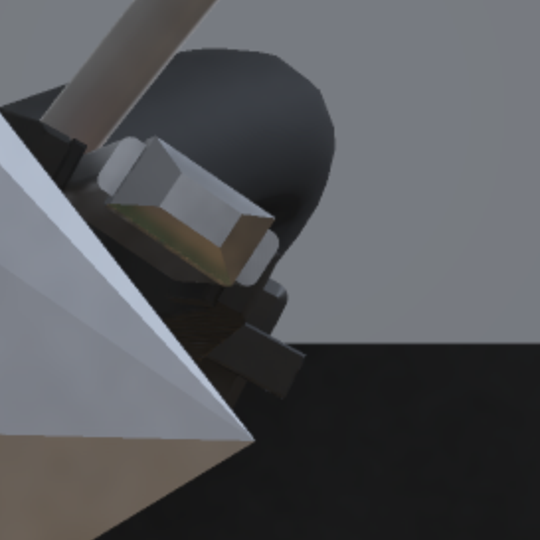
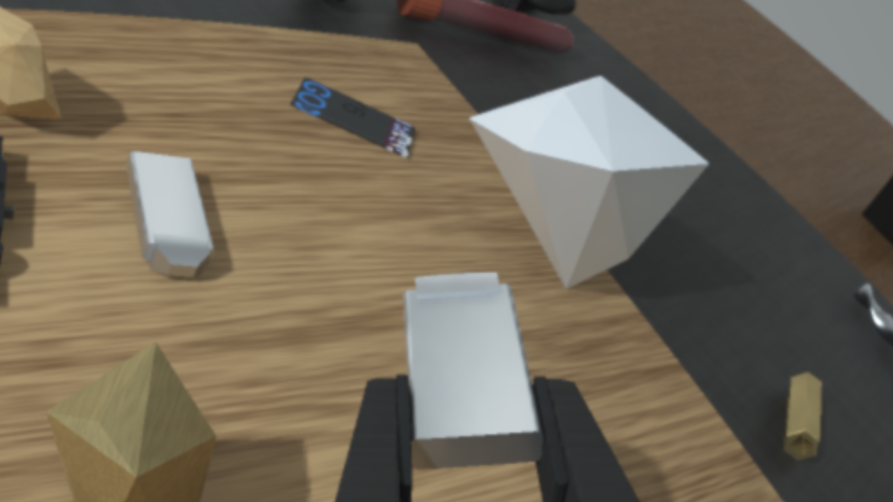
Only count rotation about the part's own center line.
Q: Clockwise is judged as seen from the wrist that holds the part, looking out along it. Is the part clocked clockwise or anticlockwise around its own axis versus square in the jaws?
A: Anticlockwise
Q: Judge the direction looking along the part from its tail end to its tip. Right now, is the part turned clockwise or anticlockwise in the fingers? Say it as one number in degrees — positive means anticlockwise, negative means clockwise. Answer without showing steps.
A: 5
